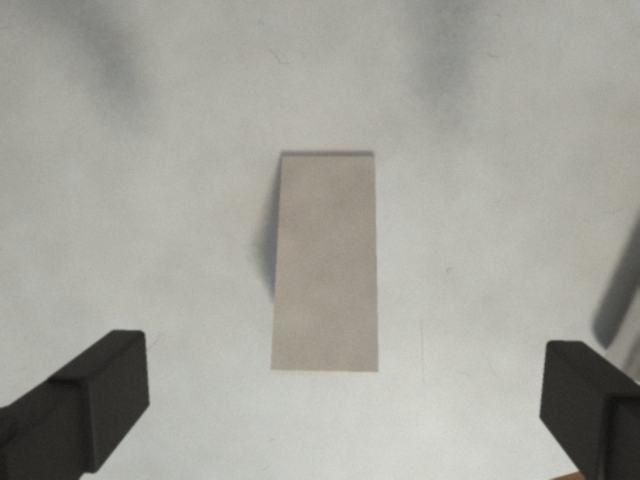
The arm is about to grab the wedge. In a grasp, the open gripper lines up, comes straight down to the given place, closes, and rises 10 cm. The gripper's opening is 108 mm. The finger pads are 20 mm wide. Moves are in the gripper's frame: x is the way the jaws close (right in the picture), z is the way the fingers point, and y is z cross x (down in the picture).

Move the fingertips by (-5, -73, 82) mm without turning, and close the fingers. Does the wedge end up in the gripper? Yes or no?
No

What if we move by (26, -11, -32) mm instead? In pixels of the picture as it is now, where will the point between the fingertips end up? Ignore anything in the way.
(472, 397)

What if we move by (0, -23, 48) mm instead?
(342, 256)
